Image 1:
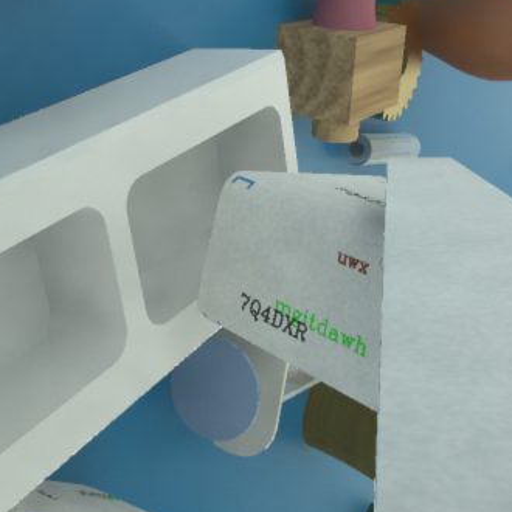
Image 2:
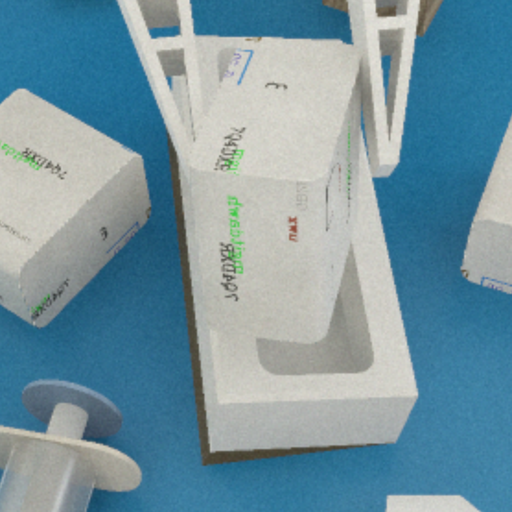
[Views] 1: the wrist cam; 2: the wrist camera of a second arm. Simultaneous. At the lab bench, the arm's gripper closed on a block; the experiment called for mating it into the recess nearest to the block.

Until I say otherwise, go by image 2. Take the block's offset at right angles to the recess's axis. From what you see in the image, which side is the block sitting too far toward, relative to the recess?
The left
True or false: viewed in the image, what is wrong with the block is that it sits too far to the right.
False
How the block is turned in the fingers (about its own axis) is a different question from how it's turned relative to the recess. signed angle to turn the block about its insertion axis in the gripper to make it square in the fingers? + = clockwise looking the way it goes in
-20°
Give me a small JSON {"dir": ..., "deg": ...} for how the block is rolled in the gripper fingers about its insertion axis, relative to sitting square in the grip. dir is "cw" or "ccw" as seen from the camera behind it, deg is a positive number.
{"dir": "cw", "deg": 20}
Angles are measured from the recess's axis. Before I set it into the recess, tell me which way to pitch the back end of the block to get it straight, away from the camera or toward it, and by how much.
Toward the camera by 11°
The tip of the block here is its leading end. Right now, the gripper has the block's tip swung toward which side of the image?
Right
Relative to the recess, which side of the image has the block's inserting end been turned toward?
Right
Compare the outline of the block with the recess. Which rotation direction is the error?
Clockwise
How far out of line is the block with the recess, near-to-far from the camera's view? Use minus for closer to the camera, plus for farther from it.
-7.4 mm
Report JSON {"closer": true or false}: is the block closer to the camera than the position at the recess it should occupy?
{"closer": true}
